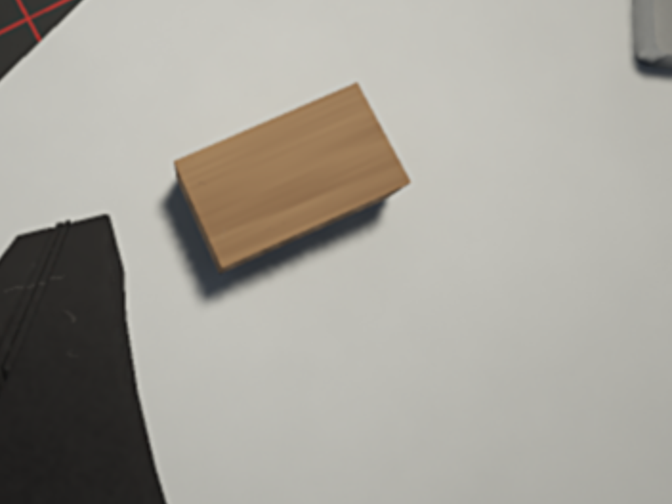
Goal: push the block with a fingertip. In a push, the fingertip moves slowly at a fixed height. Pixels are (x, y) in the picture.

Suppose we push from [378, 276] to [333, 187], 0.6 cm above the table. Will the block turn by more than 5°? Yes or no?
Yes
